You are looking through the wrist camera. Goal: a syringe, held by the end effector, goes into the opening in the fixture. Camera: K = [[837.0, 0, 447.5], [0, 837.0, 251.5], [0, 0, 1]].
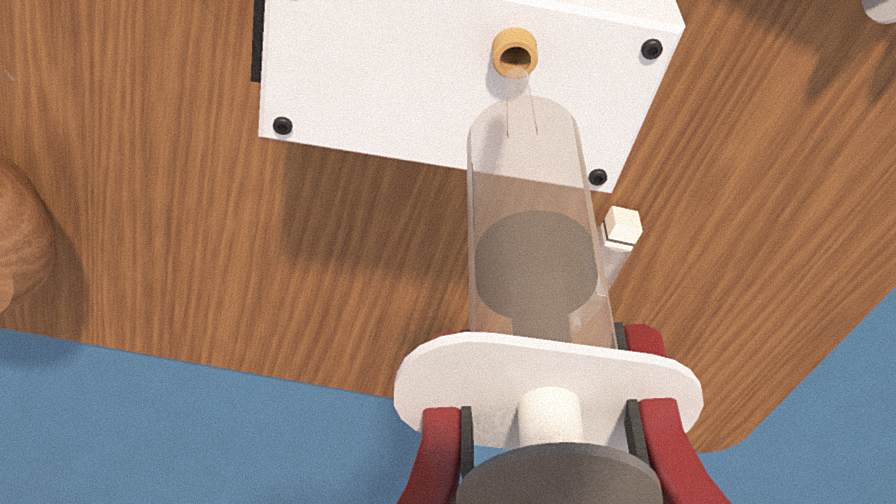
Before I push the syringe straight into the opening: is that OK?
Yes. It's lined up and straight, so guide it straight in.
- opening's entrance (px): (515,60)
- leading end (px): (516,77)
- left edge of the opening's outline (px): (499,62)
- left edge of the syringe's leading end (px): (505,78)
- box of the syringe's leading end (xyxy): [505, 67, 528, 86]
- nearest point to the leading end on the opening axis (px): (516,76)
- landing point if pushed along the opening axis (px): (515,61)
